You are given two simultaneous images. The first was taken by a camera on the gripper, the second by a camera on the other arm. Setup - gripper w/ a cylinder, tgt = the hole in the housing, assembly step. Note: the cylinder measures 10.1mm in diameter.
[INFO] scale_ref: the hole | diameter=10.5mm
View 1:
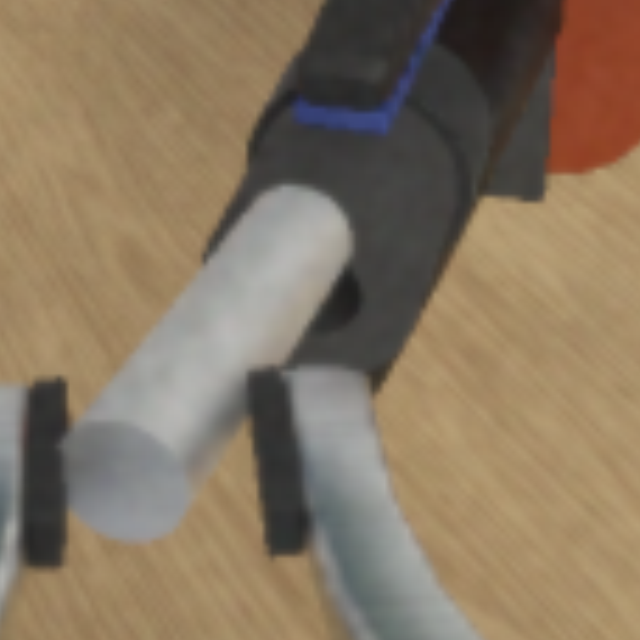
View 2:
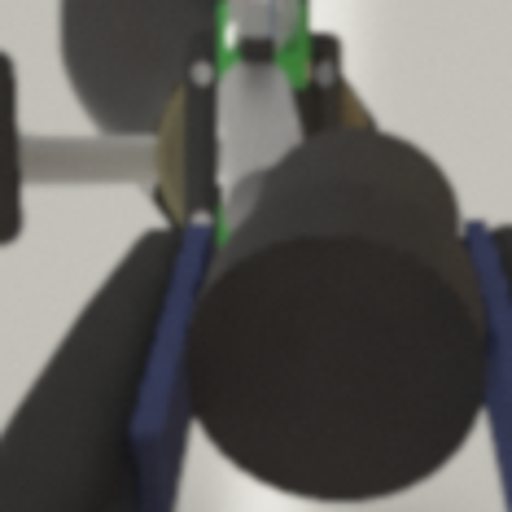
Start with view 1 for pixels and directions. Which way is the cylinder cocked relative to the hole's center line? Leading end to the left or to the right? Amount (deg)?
Right, 5°

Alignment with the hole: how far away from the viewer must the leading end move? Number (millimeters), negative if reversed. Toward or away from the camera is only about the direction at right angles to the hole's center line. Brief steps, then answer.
View 1: leading end at [297, 237], hole at [308, 290]
View 2: leading end at [270, 211], hole at [357, 227]
Let g be the gap along the axis, d the offset away from view 1's camera, and s the offset to the right in view 1
s ≈ -3.0 mm
In view 1 it looks -4.0 mm out along the axis: 0.63 g + 0.77 d + 0.01 s = -4.0
In view 2 it looks -9.5 mm across the axis (right is positive): 0.88 d + 0.48 s = -9.5
Solving: g = 4.9 mm, d = -9.2 mm
So: 9.2

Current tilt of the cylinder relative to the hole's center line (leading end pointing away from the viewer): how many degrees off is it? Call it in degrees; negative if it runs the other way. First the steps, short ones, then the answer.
If it were straight, the cylinder would be seen about 38° from end-on
It's seen about 29° from end-on
Its tail end leans 38 - 29 = 9° toward the viewer, so its leading end points away from the viewer
So: 9

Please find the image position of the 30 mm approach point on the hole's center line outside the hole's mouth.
[213, 498]

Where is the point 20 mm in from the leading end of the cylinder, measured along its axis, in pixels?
[227, 335]

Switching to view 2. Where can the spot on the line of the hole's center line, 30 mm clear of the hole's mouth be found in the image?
[371, 137]

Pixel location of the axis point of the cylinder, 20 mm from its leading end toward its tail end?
[261, 149]

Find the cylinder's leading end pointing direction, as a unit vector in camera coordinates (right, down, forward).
[0.08, 0.41, -0.91]

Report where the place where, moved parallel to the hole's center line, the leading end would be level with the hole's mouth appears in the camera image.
[264, 228]

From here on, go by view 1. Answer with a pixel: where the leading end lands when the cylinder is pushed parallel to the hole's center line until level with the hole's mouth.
[310, 208]

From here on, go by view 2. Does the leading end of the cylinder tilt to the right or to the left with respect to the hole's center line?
Right

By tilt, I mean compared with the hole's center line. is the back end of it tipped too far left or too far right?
left

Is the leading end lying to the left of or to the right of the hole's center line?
Left

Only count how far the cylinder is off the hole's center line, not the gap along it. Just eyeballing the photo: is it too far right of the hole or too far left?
It's too far left.
